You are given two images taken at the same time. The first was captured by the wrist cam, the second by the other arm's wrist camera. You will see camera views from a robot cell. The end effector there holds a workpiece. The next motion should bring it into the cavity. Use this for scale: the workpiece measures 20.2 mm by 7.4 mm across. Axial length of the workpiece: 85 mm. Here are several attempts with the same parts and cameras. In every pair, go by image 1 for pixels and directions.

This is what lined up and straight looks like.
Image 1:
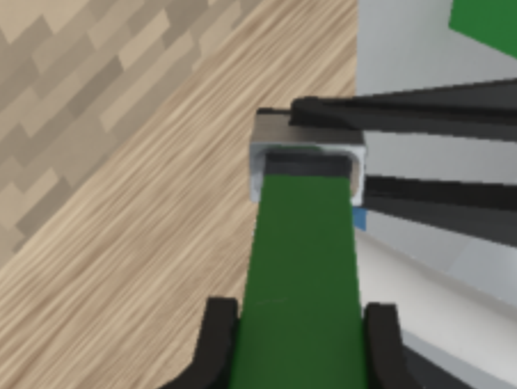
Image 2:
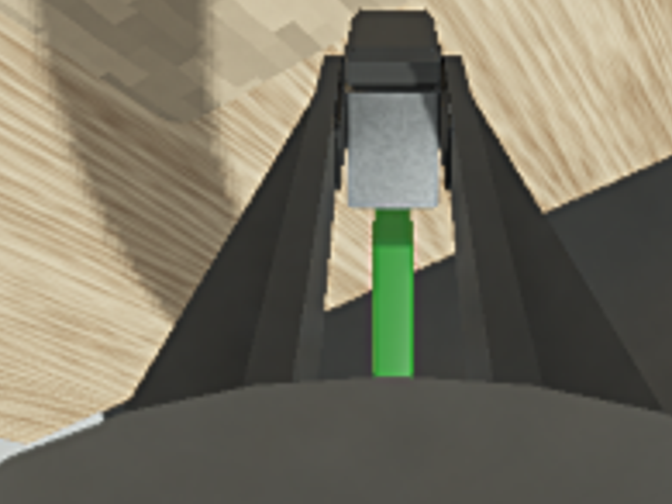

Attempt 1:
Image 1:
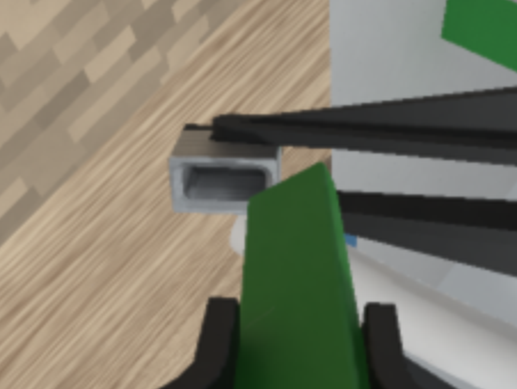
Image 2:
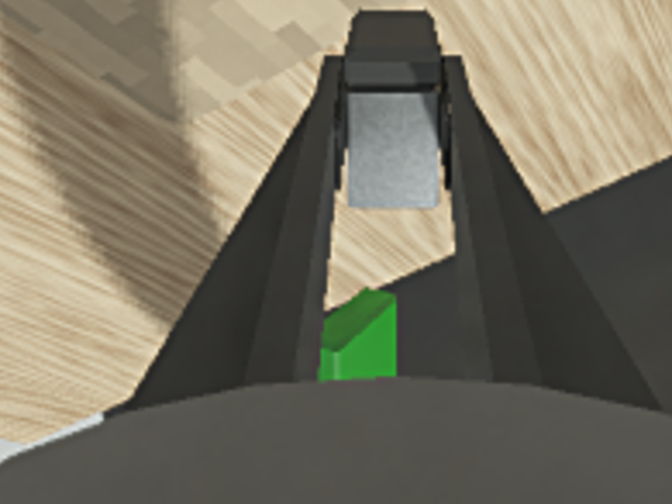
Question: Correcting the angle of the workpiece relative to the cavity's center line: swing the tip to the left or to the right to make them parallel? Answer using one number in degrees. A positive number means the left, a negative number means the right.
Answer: -3

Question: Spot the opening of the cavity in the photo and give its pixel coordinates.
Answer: (223, 187)

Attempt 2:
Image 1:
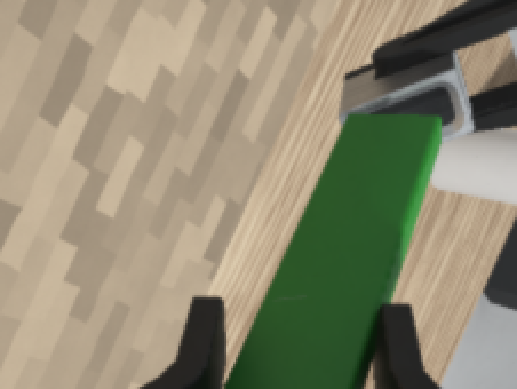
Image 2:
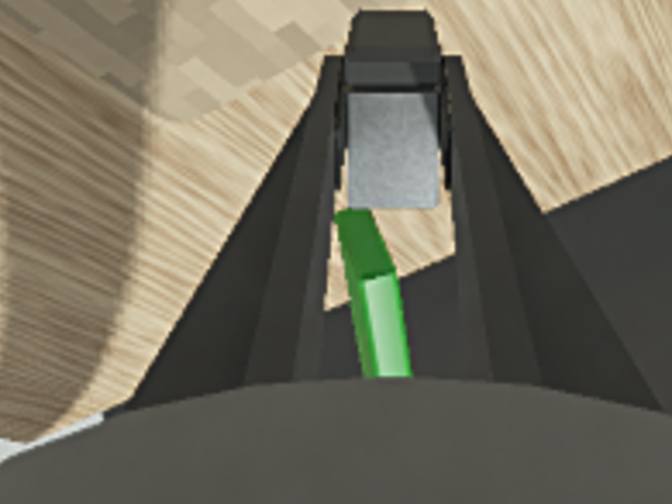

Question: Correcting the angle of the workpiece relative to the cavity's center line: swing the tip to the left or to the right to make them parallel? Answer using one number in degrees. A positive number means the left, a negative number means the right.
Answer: 13

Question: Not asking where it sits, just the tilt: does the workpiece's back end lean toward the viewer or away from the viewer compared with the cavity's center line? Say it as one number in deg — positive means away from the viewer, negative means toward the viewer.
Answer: 11

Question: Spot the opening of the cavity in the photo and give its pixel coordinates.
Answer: (405, 123)

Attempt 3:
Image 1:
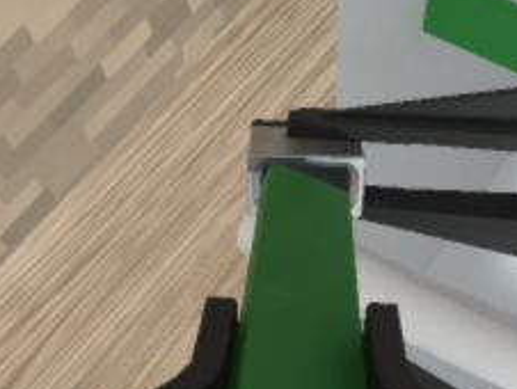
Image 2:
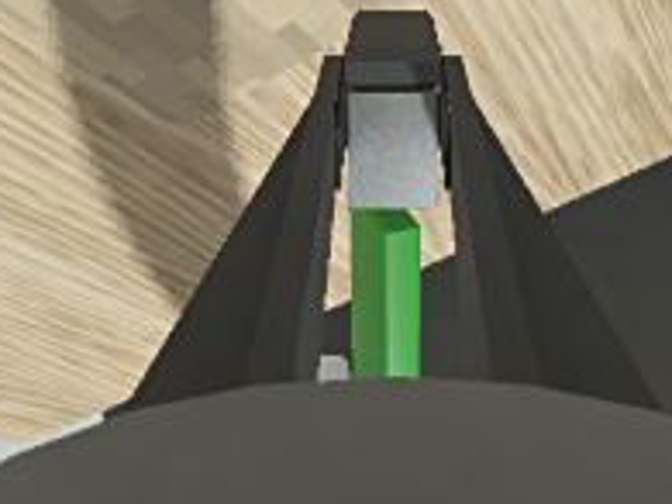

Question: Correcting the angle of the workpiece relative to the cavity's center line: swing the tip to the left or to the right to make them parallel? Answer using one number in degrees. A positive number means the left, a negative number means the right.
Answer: 2

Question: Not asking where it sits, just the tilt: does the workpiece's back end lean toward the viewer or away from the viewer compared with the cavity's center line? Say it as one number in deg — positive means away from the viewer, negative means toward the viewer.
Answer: 0

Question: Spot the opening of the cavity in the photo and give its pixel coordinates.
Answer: (305, 187)
